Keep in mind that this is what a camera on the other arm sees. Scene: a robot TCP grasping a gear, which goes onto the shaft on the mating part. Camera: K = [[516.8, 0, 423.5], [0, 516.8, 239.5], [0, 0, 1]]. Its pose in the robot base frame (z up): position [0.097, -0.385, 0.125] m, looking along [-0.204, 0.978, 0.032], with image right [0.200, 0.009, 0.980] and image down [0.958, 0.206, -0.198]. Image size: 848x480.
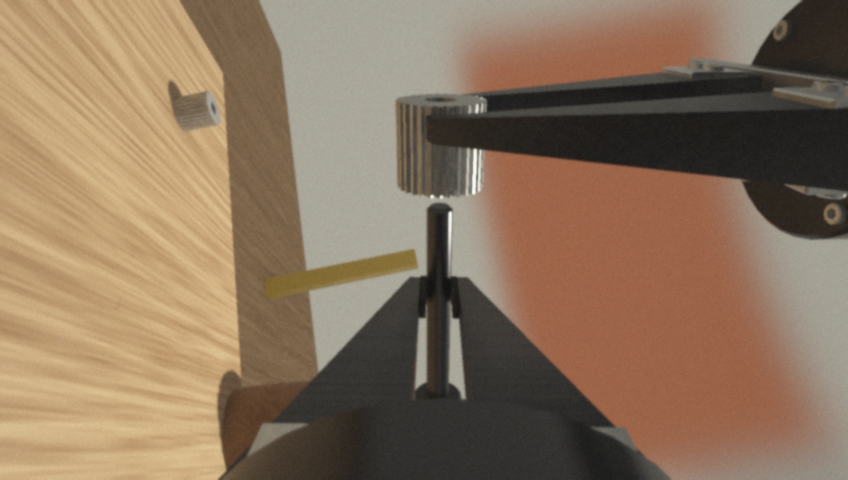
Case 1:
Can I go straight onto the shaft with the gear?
Yes. It's lined up and straight, so slide it straight on.
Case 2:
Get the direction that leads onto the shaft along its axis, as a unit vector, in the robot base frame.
[0.80, 0.58, -0.17]
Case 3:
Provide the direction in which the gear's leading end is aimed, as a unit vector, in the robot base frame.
[0.80, 0.58, -0.17]
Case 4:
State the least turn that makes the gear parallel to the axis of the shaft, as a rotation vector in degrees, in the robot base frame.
[0, 0, 0]
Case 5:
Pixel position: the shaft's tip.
(439, 205)
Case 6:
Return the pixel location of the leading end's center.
(439, 184)
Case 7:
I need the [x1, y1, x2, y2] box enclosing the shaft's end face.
[430, 202, 448, 208]
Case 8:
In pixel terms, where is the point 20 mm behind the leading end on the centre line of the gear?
(440, 104)
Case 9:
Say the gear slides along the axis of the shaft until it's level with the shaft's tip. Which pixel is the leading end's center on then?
(439, 205)
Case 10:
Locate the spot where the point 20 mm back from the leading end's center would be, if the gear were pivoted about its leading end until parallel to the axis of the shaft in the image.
(440, 104)
